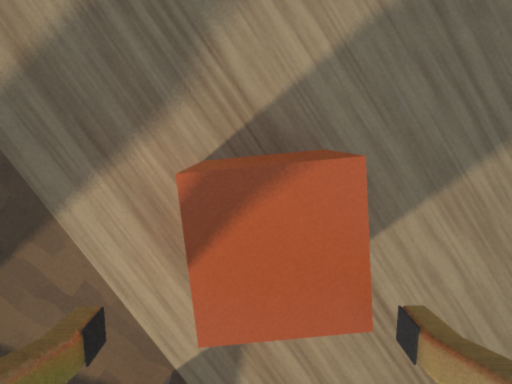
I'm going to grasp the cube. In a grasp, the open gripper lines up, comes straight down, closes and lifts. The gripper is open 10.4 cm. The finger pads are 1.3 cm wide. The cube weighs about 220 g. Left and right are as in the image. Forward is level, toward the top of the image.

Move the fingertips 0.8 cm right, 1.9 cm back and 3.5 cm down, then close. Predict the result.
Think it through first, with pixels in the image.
Open fingertips: (156, 321) and (378, 320)
Their height above the table: 2.6 cm
Way in: clear.
Between the pads: nothing. They close 0.4 cm to the side of it.
Answer: The fingers miss it, and close on air.

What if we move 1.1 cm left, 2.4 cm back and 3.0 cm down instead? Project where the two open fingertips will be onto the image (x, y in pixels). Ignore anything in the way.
(113, 338) and (342, 337)
